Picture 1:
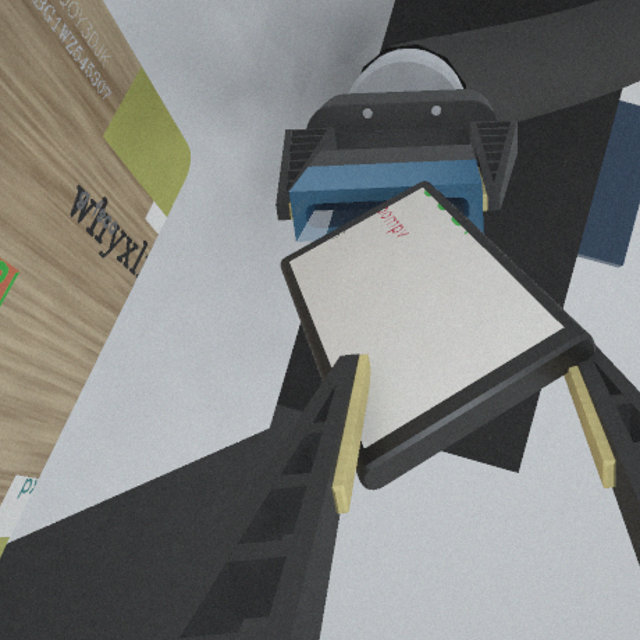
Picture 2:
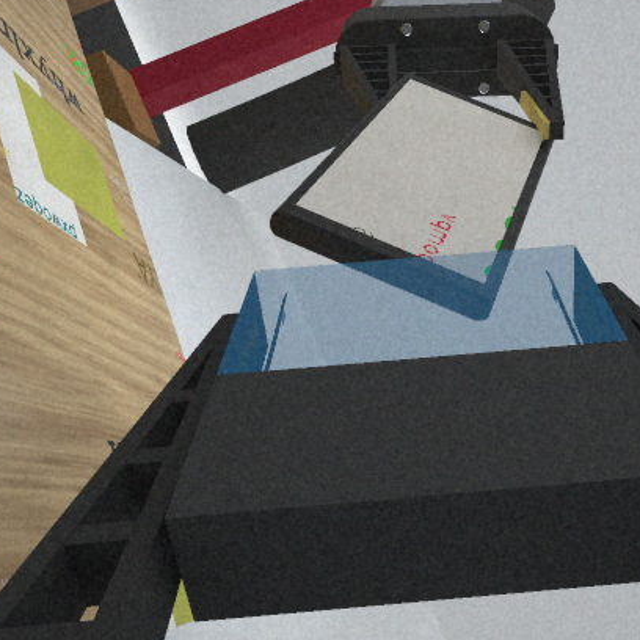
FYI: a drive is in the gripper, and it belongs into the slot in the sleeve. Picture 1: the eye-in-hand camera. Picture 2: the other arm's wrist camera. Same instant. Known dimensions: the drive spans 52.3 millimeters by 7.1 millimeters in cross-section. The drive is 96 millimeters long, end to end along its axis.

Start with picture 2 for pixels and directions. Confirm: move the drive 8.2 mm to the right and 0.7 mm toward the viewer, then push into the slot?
Not yet. Tilt the drive's rear end 19° to the left and 8° away from the viewer, pivoting on its leading end. Roll it 22° clockwise, as seen from its rear end. Then make that move, and guide it straight in.
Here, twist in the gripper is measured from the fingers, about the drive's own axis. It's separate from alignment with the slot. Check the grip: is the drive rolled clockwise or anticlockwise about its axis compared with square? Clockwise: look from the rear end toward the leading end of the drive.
anticlockwise
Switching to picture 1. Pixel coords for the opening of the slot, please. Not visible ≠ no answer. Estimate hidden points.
[388, 212]
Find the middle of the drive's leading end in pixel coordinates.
[358, 227]
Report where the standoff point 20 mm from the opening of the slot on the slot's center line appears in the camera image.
[384, 231]
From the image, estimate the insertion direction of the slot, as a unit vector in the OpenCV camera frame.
[-0.05, -0.39, 0.92]
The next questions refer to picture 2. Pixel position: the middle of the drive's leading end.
[377, 268]
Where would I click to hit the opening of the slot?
[418, 296]
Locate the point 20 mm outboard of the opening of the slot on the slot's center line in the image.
[414, 254]
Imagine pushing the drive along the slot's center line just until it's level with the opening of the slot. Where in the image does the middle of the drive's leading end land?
[377, 300]
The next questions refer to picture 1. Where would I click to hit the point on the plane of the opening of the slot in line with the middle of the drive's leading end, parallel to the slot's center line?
[362, 213]
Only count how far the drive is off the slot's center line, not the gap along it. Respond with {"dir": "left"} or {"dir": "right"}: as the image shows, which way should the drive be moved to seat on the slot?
{"dir": "right"}
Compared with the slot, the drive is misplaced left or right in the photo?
Left
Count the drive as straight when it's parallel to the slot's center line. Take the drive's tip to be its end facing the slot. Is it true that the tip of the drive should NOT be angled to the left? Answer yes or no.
yes
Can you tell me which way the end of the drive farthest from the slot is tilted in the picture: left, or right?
Right
